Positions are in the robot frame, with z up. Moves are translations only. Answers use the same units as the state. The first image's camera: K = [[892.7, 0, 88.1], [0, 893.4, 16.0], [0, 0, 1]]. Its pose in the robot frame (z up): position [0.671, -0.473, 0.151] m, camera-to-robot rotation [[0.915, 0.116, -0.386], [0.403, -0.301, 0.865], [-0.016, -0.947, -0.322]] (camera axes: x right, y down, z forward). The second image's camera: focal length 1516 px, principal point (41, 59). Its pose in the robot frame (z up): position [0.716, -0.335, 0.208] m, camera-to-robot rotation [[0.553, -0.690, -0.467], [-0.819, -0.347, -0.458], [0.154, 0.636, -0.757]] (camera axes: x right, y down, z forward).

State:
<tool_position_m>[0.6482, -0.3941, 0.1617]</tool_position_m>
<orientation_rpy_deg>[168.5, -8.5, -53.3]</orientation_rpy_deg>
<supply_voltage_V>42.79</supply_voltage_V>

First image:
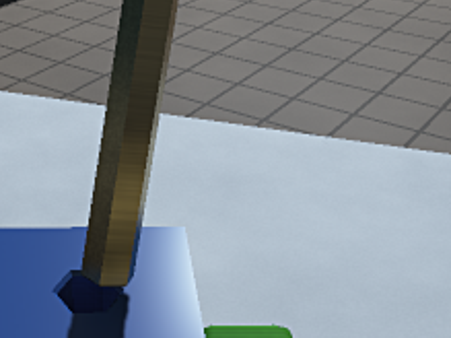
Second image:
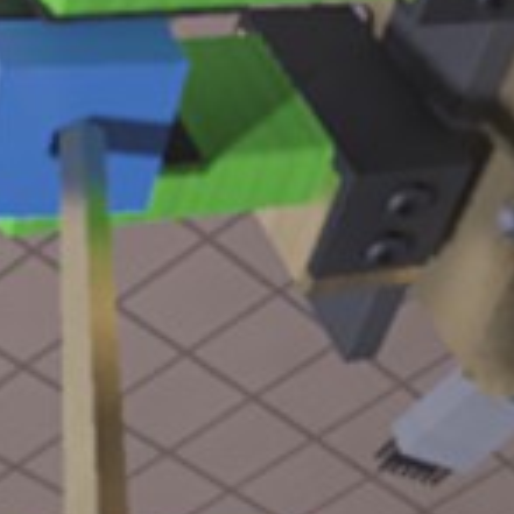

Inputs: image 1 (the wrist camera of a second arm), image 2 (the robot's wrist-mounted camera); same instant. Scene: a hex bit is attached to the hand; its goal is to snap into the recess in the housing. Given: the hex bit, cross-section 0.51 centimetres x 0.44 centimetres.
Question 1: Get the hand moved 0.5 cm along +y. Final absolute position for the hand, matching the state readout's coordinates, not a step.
[0.6482, -0.3891, 0.1617]
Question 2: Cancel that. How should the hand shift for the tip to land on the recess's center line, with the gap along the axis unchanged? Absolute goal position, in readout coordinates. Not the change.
[0.6467, -0.3949, 0.1617]
